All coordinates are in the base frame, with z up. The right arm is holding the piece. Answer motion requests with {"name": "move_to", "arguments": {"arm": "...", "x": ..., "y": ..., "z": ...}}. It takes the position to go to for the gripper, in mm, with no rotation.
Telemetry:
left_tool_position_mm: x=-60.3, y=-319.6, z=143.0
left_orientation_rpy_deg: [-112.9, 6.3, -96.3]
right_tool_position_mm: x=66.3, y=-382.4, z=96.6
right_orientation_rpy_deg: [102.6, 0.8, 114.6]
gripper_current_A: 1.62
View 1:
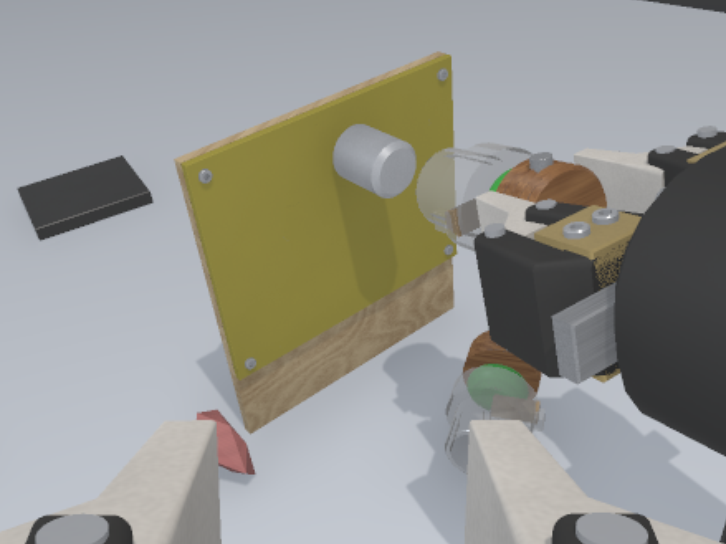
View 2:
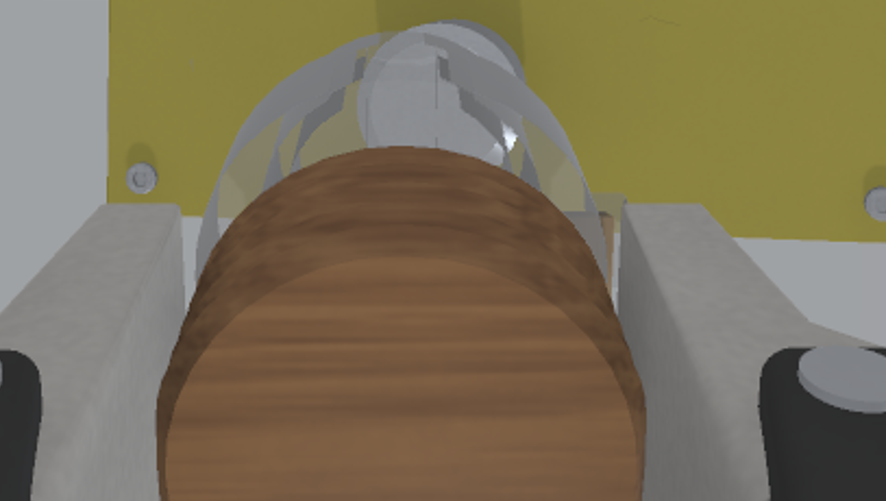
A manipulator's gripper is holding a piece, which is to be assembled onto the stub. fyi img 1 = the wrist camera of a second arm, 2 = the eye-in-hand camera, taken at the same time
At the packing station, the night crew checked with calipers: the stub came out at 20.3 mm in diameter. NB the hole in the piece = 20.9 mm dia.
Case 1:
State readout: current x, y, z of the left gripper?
x=-60.3, y=-319.6, z=143.0
